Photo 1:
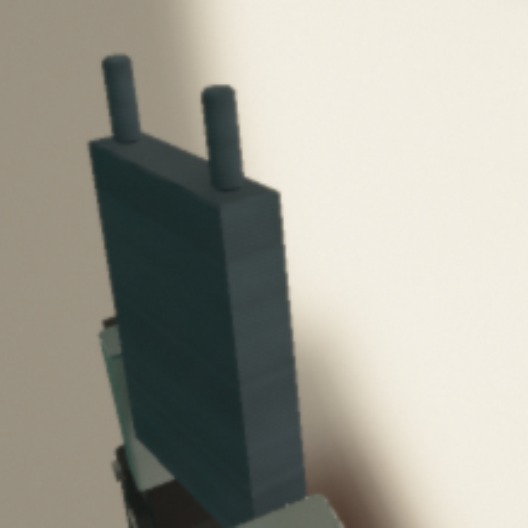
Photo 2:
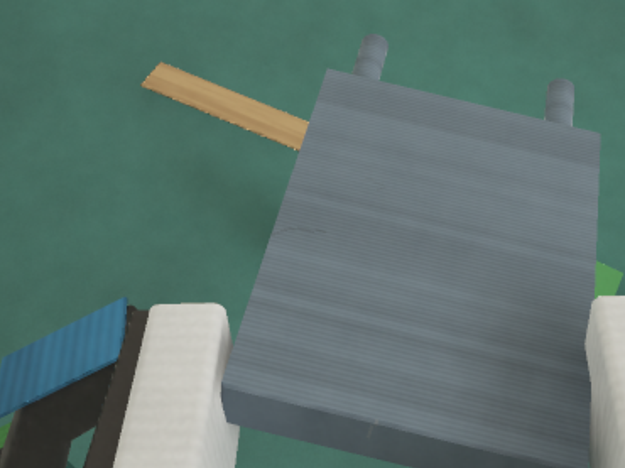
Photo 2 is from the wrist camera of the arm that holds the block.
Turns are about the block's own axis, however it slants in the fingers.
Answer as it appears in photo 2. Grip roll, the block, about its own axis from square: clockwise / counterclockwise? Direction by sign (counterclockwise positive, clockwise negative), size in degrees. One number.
-10.5
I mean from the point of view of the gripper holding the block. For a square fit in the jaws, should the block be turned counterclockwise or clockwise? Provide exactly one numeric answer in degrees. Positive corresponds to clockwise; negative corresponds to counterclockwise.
-10.5
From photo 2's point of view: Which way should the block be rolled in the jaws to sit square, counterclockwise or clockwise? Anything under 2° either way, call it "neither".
Counterclockwise
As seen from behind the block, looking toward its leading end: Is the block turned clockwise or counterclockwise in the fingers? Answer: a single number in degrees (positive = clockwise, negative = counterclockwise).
10.5
